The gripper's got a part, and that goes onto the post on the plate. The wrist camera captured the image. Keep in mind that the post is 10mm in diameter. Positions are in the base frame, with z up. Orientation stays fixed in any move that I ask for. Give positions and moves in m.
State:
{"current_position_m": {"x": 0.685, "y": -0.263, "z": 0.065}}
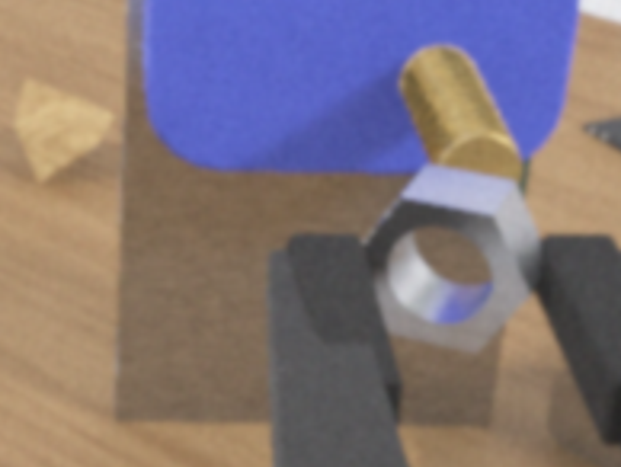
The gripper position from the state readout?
{"x": 0.685, "y": -0.263, "z": 0.065}
